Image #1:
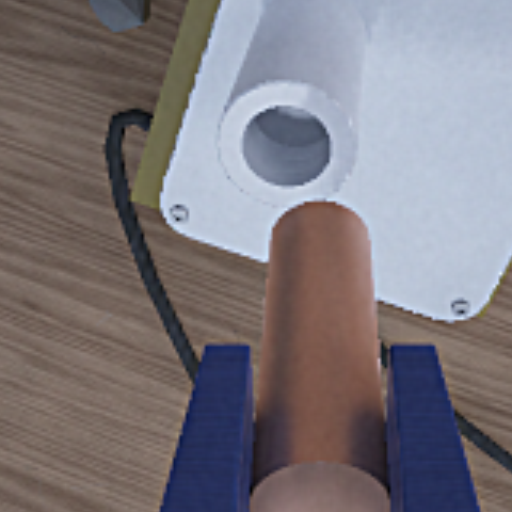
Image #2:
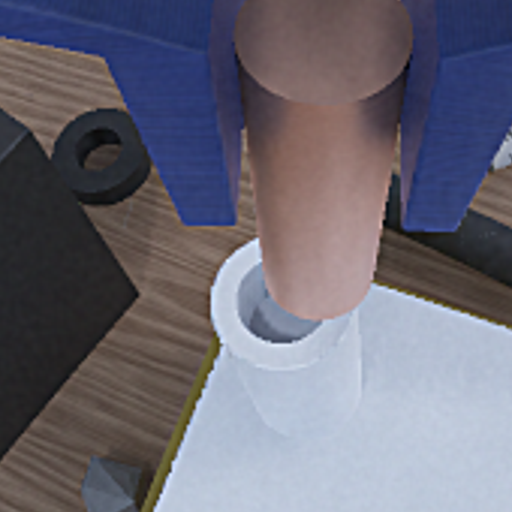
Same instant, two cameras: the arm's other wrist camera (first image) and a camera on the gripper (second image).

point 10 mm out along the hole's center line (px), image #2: [275, 273]
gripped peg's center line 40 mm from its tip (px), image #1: [319, 449]
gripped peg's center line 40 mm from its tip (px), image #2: [322, 91]
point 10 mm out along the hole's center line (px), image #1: [279, 177]
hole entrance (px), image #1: [286, 147]

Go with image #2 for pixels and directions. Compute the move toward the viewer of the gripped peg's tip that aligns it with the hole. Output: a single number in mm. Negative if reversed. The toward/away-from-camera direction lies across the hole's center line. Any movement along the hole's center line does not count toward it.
-5

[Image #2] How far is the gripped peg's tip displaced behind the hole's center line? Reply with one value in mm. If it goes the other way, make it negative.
-5
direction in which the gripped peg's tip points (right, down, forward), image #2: [0.01, 0.26, 0.97]
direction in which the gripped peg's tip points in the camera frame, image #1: [0.00, -0.52, 0.85]
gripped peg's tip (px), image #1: [319, 244]
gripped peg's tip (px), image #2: [318, 268]

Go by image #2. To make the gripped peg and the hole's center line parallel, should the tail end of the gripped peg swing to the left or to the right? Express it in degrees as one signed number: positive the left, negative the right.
4

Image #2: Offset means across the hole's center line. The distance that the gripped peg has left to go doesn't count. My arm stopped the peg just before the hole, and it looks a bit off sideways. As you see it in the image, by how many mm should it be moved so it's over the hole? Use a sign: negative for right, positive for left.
+6 mm

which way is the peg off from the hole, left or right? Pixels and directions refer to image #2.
right
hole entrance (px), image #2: [282, 299]

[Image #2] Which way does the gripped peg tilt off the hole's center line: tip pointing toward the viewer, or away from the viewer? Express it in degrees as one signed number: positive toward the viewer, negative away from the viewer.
-1
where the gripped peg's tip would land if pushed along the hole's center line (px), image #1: [329, 171]
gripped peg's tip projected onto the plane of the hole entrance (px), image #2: [327, 324]
